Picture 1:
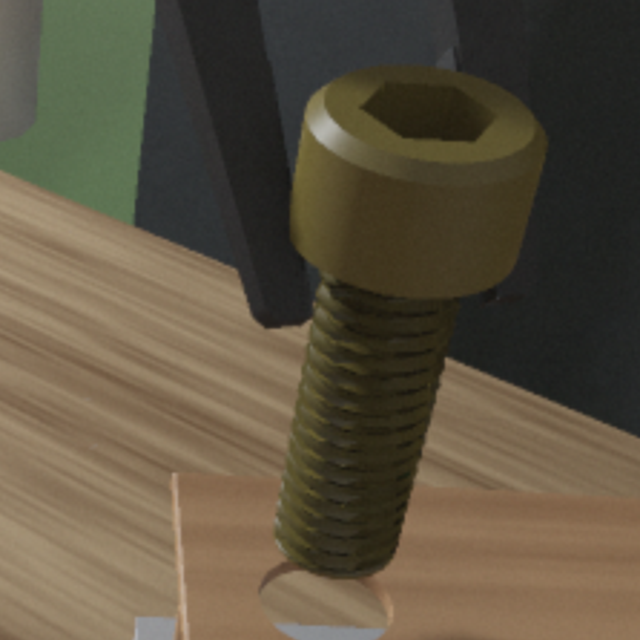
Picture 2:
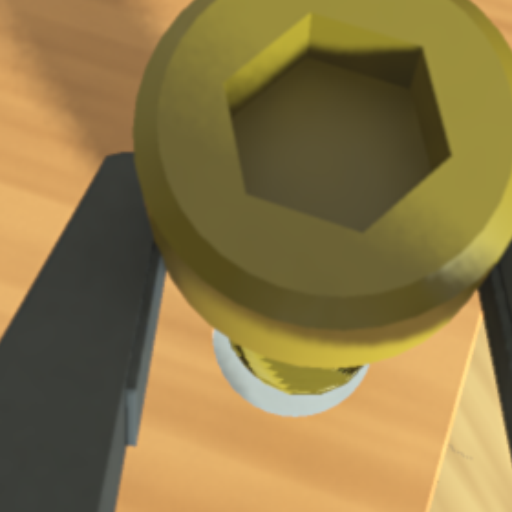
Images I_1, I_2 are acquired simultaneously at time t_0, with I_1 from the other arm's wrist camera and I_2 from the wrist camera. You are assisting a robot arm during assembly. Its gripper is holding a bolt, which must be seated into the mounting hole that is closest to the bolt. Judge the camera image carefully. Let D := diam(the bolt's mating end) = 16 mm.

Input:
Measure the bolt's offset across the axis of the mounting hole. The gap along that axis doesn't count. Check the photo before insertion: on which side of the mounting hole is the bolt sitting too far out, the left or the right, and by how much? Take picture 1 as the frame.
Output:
The left, 0.8 mm
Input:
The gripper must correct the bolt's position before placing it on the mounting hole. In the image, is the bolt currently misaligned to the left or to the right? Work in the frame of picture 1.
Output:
To the left
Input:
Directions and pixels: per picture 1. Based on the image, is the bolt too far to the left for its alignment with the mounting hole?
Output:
Yes
